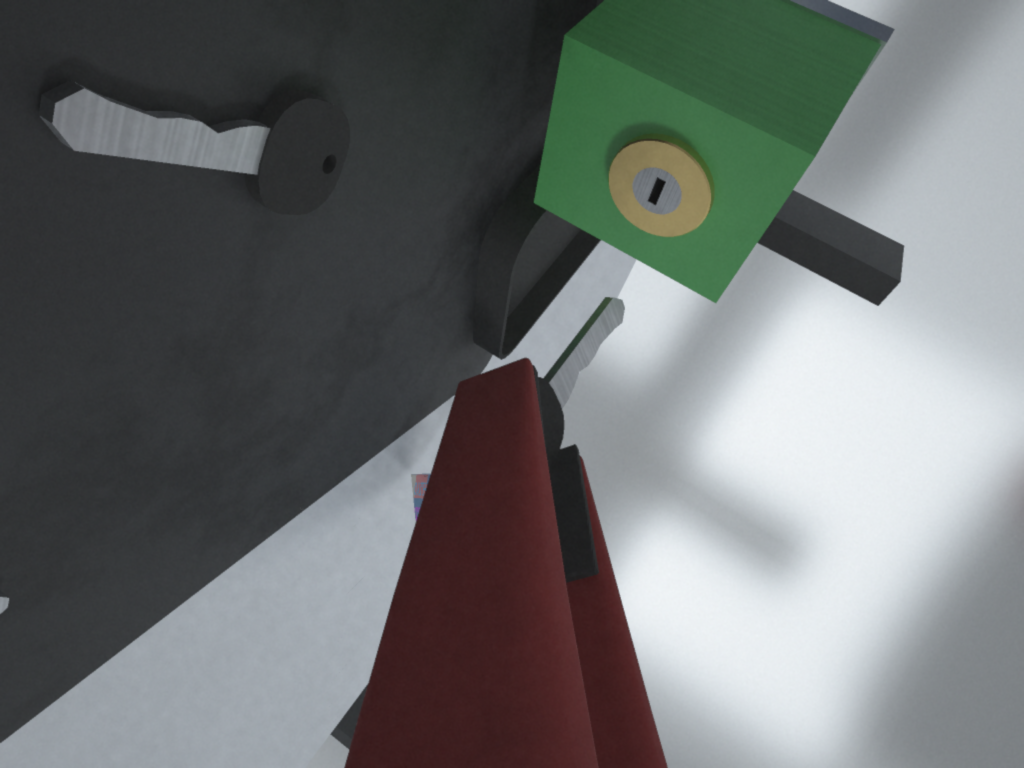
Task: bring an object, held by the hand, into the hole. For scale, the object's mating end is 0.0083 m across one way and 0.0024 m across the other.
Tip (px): [619, 303]
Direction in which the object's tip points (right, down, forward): [0.54, -0.67, 0.51]
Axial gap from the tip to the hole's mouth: 35.0 mm
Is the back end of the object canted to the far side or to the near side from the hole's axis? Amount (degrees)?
Near side, 3.7°
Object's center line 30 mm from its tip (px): [559, 384]
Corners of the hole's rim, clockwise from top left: [657, 176], [666, 181], [656, 205], [647, 201]
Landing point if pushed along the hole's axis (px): [678, 222]
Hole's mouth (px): [656, 191]
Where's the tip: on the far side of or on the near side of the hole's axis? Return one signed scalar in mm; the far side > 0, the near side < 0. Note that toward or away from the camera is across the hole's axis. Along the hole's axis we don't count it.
4.1
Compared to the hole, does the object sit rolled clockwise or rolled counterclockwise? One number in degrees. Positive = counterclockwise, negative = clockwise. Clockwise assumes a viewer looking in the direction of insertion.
36.4
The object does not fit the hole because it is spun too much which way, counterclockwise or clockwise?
counterclockwise
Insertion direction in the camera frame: [0.54, -0.70, 0.45]
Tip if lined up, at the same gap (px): [594, 271]
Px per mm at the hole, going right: 3.7
